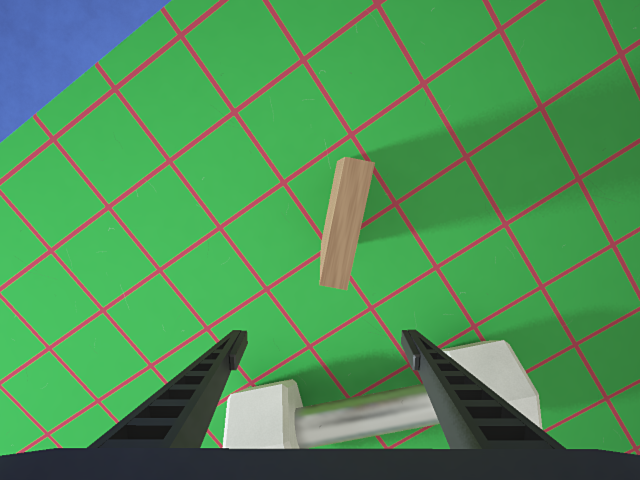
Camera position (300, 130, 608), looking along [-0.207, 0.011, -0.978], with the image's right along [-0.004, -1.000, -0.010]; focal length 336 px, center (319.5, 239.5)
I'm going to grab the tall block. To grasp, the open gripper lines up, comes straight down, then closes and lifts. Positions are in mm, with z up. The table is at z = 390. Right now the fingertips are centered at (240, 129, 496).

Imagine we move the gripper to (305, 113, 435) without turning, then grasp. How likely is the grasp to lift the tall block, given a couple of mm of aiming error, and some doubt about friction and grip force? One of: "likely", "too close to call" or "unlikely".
too close to call

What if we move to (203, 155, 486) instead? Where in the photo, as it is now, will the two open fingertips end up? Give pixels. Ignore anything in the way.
(195, 408) and (329, 408)

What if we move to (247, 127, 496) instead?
(253, 321) and (408, 320)

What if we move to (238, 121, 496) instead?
(270, 343) and (422, 343)
